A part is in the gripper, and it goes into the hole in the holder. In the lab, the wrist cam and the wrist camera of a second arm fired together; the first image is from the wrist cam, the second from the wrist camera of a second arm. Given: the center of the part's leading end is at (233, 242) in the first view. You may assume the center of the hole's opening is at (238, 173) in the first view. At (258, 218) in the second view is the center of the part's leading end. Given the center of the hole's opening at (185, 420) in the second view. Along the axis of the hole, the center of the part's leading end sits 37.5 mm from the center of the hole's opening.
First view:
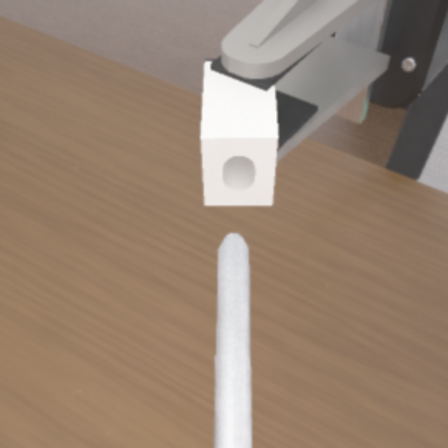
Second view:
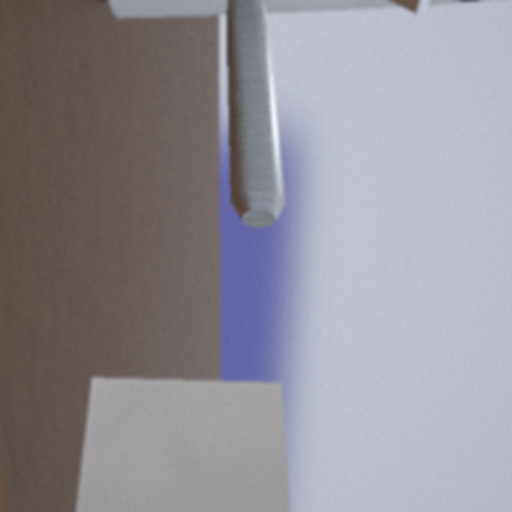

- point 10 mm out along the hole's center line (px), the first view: (238, 198)
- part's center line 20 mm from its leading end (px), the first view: (233, 312)
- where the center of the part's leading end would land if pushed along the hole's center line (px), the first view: (234, 137)
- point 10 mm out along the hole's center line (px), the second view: (187, 354)
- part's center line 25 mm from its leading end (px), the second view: (252, 121)
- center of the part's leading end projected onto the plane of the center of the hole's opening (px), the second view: (272, 428)
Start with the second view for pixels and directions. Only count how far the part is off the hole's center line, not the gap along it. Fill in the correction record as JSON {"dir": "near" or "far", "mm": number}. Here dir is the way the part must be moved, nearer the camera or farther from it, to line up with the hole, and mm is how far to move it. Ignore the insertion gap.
{"dir": "near", "mm": 2}
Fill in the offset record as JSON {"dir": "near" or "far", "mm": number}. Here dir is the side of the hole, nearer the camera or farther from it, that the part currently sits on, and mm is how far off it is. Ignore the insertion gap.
{"dir": "far", "mm": 2}
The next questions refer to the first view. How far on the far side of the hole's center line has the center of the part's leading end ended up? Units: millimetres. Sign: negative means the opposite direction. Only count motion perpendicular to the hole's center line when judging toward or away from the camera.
-11
